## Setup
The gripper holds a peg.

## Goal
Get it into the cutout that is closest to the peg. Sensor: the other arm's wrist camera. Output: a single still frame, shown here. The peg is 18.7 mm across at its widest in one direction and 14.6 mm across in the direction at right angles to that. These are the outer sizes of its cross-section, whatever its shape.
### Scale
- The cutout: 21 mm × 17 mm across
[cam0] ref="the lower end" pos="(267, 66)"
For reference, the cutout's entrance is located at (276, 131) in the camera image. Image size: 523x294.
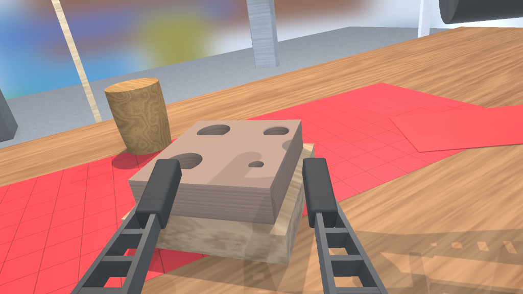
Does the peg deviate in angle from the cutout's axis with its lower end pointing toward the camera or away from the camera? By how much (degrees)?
0 degrees
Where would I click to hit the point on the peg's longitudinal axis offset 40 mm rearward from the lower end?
(260, 8)
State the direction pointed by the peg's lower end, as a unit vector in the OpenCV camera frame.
[0.13, 0.89, 0.43]
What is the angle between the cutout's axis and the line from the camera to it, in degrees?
67 degrees
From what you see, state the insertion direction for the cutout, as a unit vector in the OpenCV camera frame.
[0.12, 0.90, 0.43]
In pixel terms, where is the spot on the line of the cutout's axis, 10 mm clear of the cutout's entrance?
(274, 119)
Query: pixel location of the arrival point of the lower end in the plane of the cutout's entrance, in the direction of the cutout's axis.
(274, 131)
